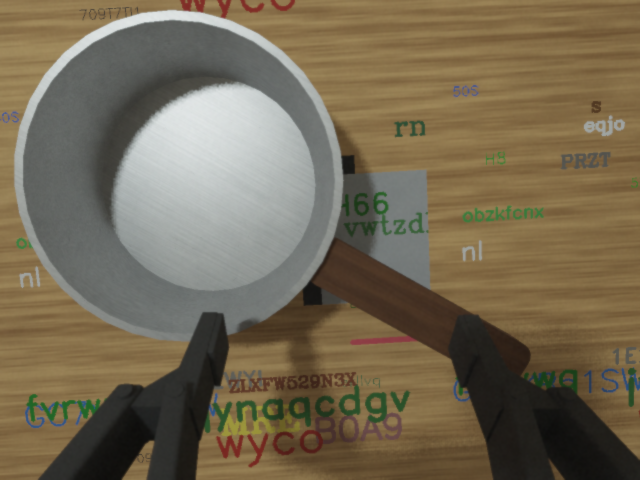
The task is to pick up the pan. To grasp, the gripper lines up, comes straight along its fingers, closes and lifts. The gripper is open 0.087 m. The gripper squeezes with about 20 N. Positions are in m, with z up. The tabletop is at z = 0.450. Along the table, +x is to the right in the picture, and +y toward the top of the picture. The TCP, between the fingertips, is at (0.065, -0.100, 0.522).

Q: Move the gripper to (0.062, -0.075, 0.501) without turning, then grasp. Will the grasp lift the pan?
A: No
